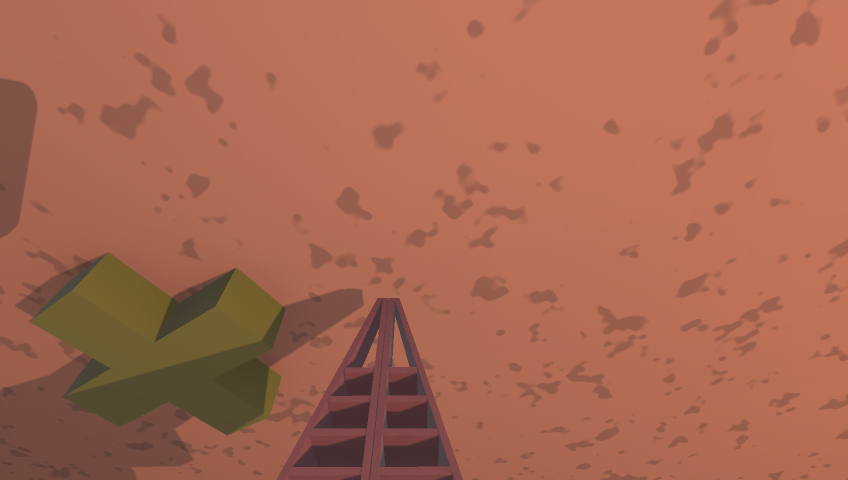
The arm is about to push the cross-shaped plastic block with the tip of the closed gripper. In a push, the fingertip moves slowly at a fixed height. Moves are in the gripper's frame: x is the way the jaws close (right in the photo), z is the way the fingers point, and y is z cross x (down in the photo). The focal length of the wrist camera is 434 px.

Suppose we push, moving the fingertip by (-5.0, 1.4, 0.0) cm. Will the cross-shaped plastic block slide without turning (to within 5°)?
Yes
